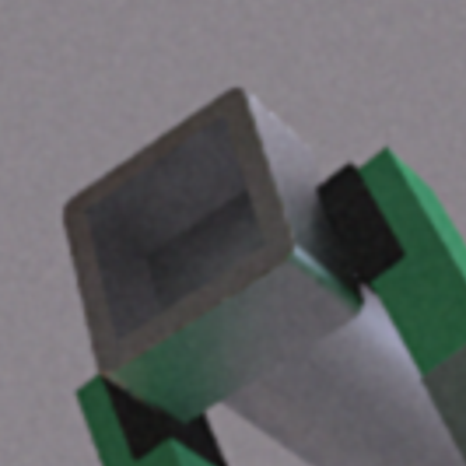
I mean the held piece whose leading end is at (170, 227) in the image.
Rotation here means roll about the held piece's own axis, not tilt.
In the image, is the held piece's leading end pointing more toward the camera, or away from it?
toward

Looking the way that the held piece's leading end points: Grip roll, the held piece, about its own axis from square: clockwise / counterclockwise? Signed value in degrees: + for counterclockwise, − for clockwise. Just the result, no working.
7

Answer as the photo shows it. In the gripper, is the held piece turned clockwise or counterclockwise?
clockwise
